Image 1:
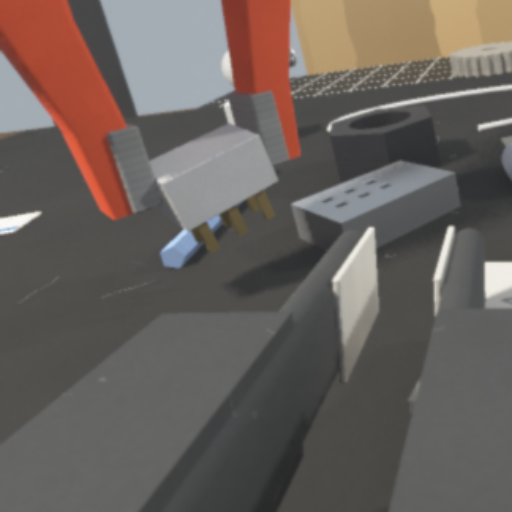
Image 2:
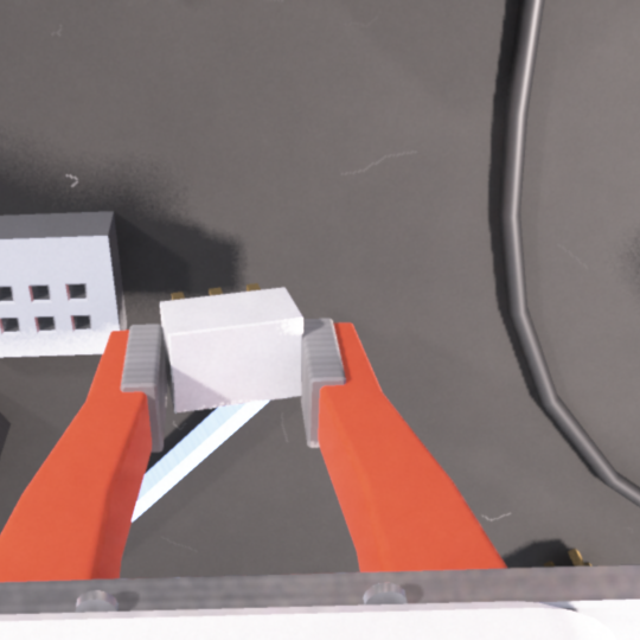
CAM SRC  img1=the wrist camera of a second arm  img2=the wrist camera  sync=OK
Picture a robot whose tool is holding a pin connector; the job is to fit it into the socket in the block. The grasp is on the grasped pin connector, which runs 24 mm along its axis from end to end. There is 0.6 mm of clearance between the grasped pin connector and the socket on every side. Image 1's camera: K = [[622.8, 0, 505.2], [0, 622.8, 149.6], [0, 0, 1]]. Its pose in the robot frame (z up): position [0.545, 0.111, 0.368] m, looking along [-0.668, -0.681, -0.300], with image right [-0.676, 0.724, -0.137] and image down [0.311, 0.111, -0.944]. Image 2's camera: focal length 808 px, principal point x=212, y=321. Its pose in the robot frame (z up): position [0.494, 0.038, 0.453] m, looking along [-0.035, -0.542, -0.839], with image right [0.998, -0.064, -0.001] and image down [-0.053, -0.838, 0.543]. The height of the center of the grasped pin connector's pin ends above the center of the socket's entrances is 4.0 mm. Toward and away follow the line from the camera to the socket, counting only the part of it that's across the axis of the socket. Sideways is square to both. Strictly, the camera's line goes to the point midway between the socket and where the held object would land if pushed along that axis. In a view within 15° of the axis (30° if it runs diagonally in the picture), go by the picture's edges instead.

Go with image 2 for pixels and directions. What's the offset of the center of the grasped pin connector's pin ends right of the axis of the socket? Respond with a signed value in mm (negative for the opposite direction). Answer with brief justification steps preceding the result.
Leading end at x=216, y=310, socket at x=43, y=309
Gap along the axis ≈ 4.0 mm
Pushed straight in, it lands at x=215, y=300
Its miss has a component of 169.0 px right
Scale that way ≈ 4.62 px/mm
Offset = 169.0 / 4.62 = 36.6 mm
=> +36.6
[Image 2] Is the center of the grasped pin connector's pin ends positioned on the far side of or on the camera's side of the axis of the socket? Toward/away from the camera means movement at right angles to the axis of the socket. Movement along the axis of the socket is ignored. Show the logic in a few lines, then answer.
Image 2: leading end at x=216, y=310, socket at x=43, y=309
Image 1: leading end at x=236, y=228, socket at x=356, y=192
Let g be the gap along the axis, d the offset away from image 2's camera, and s the offset to the right in image 2
s ≈ 36.6 mm
In image 2 it looks -11.1 mm out along the axis: 0.56 g + 0.82 d - 0.15 s = -11.1
In image 1 it looks -2.2 mm out along the axis: 0.95 g + 0.31 d - 0.08 s = -2.2
Solving: g = 3.9 mm, d = -9.5 mm
=> Camera's side
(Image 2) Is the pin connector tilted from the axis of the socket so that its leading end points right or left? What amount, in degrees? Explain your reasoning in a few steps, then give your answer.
Leading end at x=216, y=310
20 mm back along its center line: x=233, y=355
If it were straight, that would be at x=216, y=365
The difference has a component of 14.8 px right
At about 5.18 px/mm, that's 14.8 / 5.18 = 2.9 mm
Its back end leans asin(2.9 / 20) = 8° that way, so its leading end points left
=> Left, 8°
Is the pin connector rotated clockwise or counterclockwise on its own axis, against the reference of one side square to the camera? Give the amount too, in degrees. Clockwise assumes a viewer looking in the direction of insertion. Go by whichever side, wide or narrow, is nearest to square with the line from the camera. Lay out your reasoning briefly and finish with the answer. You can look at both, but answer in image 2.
Across its leading end, its midline runs from x=173, y=315 to x=258, y=305
Square to the camera, that would run from x=175, y=326 to x=256, y=294
So it's rolled about 16° clockwise
=> Clockwise, 16°
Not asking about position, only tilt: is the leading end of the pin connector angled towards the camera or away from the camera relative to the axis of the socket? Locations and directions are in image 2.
Away
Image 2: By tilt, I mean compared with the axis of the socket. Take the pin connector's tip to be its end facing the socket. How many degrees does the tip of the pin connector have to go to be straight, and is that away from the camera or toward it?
8°, toward the camera
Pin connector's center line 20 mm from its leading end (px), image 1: x=205, y=165
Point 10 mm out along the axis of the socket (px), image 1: x=350, y=162
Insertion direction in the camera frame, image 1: [0.14, 0.94, 0.30]
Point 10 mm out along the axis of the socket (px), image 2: x=34, y=335
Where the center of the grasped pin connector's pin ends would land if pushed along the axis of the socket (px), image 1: x=240, y=241
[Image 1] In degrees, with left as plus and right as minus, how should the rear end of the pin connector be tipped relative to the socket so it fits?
-7°
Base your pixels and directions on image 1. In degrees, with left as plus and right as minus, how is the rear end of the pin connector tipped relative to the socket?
+7°
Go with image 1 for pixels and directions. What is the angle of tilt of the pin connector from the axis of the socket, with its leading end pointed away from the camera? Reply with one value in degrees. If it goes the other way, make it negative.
+9
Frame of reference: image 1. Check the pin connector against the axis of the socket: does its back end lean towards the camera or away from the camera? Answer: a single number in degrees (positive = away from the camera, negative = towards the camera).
-9
